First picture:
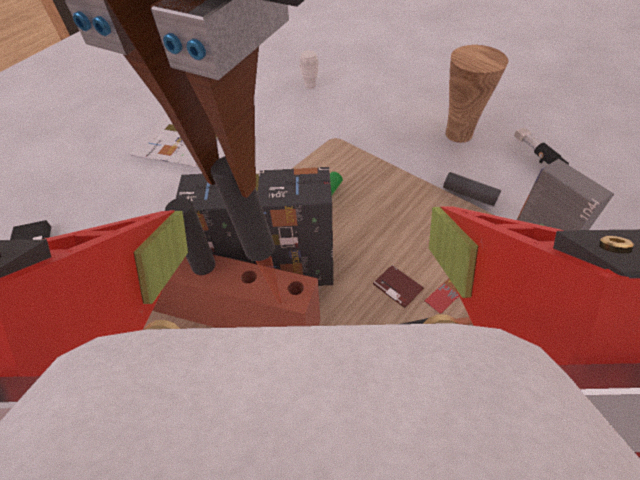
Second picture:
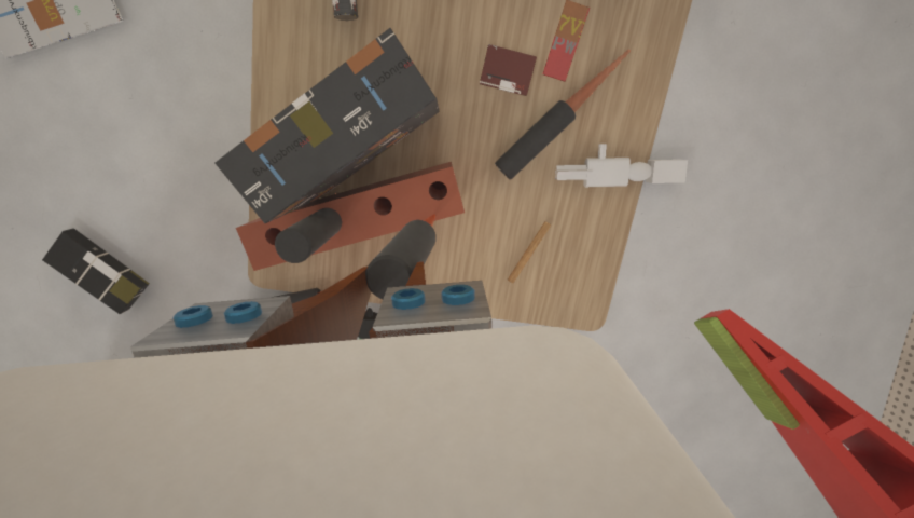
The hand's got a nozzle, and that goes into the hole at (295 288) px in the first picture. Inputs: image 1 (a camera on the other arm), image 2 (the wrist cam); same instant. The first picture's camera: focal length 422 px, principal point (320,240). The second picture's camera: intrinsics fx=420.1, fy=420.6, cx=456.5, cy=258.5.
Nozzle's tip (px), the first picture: (280,302)
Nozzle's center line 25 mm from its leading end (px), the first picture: (271,278)
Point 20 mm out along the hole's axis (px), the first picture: (293,270)
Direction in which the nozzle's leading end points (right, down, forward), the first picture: [0.14, 0.66, 0.74]
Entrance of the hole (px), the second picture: (438,190)
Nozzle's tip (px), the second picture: (434,215)
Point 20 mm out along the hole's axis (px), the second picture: (437,195)
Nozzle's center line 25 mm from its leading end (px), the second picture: (427,224)
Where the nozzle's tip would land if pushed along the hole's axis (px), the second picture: (434,215)
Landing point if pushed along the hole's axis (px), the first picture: (280,302)

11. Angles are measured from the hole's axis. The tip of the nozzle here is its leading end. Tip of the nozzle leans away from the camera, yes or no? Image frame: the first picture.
No

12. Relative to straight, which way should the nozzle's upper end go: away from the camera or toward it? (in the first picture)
Its upper end should go toward the camera.

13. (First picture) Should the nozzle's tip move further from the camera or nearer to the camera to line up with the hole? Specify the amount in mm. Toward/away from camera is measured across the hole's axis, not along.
Further, 8.5 mm

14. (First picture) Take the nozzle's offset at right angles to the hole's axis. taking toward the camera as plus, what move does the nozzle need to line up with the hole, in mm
-8.5 mm

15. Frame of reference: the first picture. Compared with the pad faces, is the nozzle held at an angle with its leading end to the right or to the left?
Right

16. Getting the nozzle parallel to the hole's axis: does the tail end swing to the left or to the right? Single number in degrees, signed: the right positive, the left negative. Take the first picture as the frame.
5

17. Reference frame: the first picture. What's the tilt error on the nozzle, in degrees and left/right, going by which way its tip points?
5° right

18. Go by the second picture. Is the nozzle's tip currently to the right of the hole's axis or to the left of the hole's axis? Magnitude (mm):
Left, 2.4 mm
